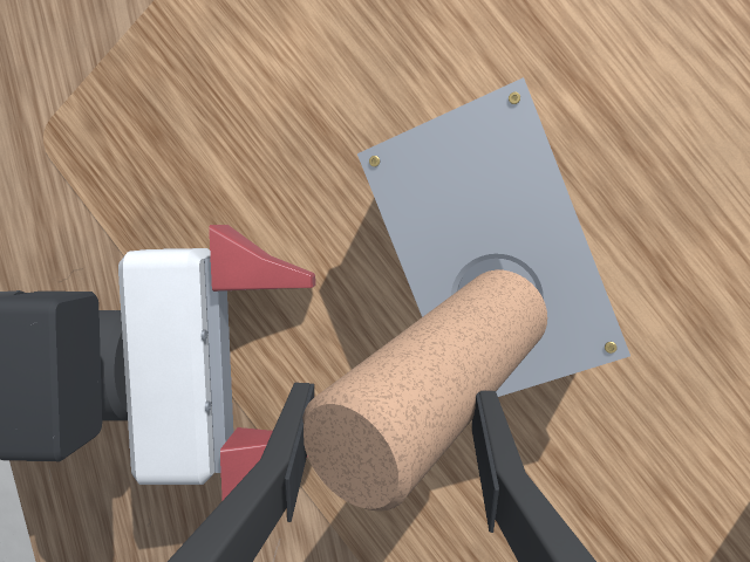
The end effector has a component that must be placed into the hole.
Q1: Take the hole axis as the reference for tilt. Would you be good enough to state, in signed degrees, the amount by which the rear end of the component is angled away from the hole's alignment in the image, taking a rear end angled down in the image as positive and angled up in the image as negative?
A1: +12°
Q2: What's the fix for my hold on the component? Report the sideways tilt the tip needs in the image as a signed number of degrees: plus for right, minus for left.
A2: -20°
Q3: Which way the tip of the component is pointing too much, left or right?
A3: It points too much to the right.
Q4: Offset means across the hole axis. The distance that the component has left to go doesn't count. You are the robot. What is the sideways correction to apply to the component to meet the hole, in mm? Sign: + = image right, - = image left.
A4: -4 mm
